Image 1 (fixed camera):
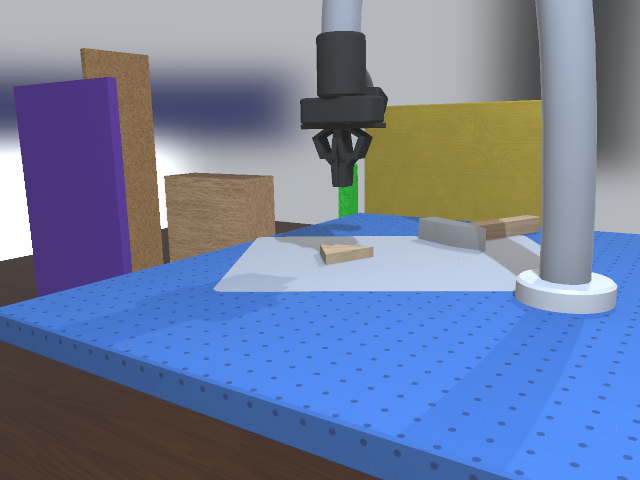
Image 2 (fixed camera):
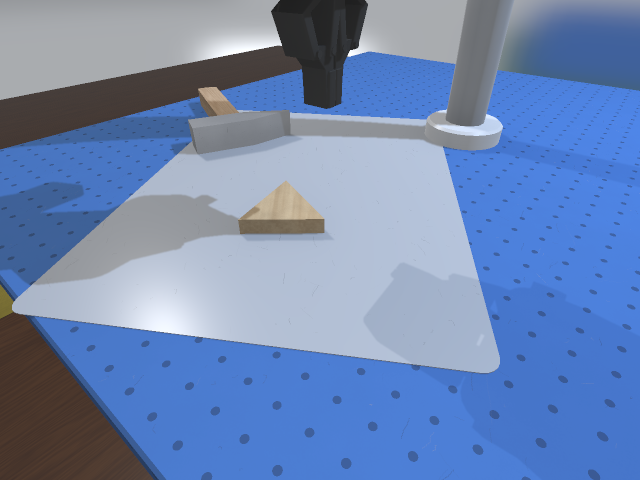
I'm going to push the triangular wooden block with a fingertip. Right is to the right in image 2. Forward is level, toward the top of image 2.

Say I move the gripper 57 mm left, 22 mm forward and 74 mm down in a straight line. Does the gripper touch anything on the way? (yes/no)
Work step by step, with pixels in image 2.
Path of the gripper's tip: (322, 103) to (256, 182)
Height above the table: 97 mm to 23 mm
Nothing is in the way.
Answer: no
